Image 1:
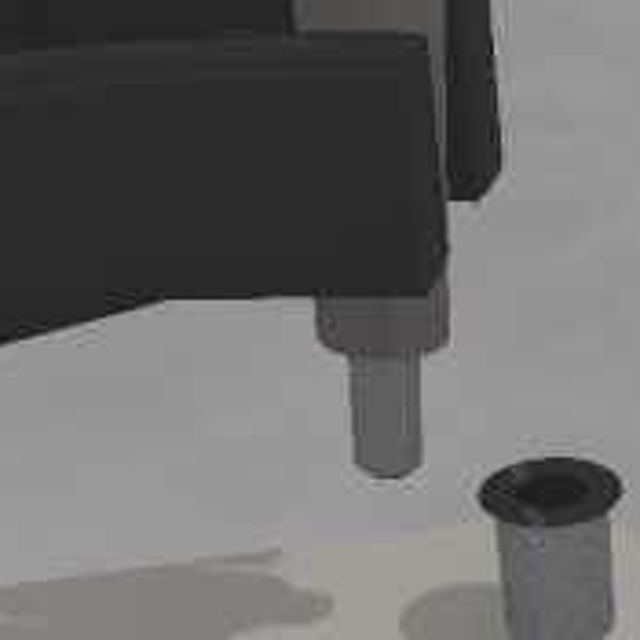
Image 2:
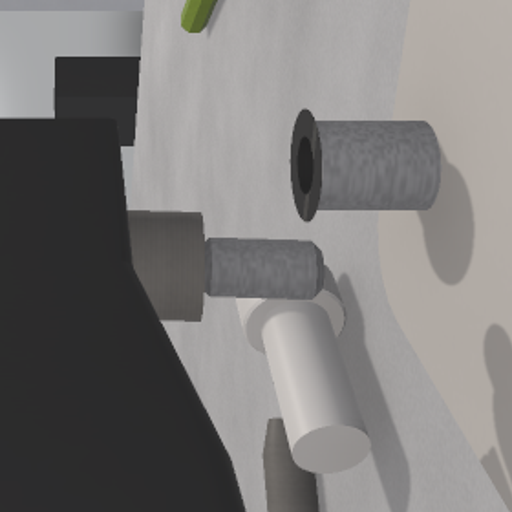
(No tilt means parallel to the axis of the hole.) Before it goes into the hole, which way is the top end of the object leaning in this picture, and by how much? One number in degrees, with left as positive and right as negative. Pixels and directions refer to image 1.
-5°
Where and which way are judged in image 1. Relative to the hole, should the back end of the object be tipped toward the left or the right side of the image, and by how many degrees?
Toward the left side, 5 degrees
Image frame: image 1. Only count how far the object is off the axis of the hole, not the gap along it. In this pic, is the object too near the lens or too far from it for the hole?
Too far
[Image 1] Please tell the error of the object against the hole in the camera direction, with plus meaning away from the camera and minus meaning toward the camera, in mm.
+3.7 mm
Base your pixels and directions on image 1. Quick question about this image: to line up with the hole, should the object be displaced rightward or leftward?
It should be displaced rightward.
